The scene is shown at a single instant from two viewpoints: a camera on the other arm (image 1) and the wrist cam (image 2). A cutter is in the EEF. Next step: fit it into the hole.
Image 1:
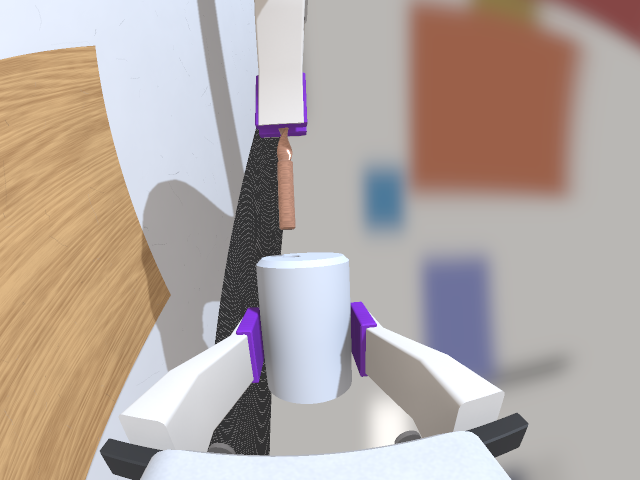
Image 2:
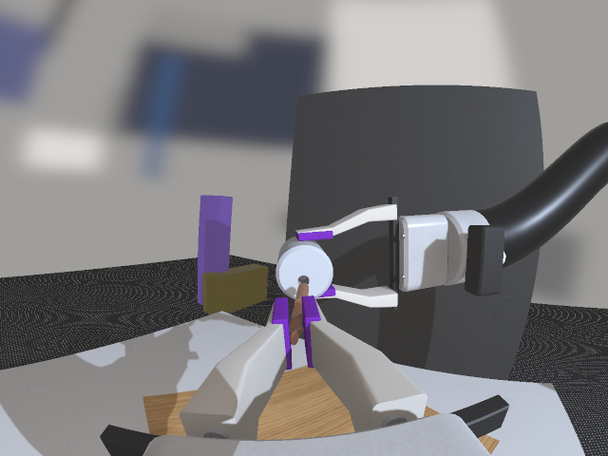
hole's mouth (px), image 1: [291, 256]
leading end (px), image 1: [287, 229]
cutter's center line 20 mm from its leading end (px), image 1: [285, 184]
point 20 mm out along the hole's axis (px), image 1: [289, 209]
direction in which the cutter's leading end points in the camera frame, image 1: [0.06, 1.00, -0.07]
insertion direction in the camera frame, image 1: [0.05, 1.00, 0.04]
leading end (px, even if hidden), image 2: [303, 287]
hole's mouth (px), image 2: [303, 281]
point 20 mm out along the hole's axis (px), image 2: [305, 289]
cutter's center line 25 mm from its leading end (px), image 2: [301, 301]
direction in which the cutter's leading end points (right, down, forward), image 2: [0.05, -0.09, 0.99]
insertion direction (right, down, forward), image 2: [-0.06, -0.08, 1.00]
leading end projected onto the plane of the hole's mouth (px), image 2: [302, 282]
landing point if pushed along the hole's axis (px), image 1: [289, 256]
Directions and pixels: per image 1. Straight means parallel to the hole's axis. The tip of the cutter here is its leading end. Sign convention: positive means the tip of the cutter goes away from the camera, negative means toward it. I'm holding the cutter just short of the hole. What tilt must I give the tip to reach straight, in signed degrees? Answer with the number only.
6
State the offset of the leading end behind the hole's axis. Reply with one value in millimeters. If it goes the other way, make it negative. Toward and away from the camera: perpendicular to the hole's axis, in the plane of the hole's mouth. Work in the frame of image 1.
+1
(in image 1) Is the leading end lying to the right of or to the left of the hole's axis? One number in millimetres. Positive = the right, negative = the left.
-1
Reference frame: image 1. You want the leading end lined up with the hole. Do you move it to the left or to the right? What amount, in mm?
1 mm right
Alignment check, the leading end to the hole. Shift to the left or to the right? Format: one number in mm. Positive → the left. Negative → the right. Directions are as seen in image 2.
-1
